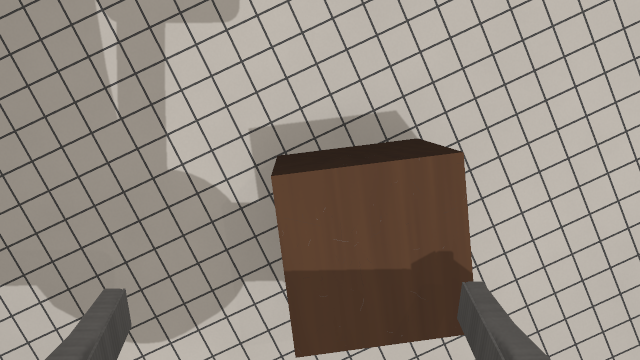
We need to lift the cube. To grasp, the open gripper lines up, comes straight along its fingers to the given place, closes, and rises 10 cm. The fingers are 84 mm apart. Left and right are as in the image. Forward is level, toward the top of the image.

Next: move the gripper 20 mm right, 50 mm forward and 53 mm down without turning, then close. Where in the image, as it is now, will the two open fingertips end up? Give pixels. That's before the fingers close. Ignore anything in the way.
(229, 104) and (473, 103)

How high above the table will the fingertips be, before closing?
16 mm

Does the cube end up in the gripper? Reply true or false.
false
